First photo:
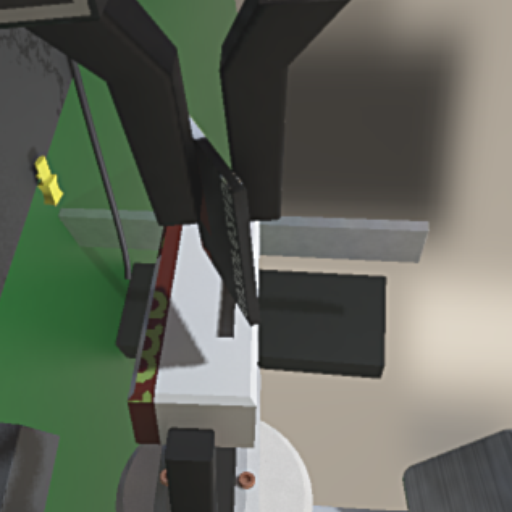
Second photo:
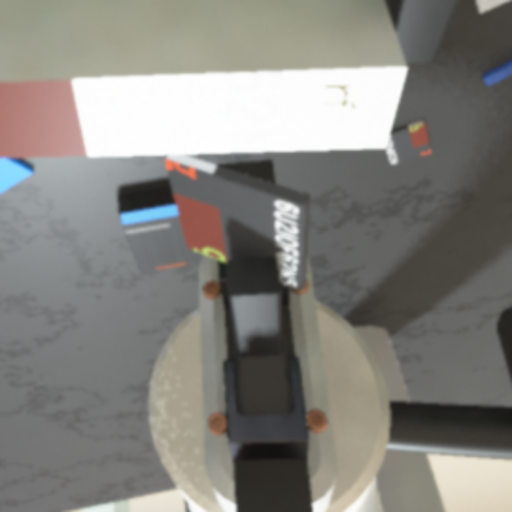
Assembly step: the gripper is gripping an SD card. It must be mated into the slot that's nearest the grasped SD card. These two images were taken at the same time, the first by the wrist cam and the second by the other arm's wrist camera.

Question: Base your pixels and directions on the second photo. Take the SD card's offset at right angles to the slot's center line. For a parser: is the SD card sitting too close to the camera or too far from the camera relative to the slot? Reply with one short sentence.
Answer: It is too close to the camera.

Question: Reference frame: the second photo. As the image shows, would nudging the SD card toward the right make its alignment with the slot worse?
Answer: Yes

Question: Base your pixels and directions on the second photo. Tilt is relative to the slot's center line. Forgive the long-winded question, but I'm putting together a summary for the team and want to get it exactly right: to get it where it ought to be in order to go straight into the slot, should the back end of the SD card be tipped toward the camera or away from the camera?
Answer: Toward

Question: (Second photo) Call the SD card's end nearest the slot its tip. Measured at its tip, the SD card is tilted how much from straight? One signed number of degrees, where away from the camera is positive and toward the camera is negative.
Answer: -6°

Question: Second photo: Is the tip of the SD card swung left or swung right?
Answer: It's swung left.
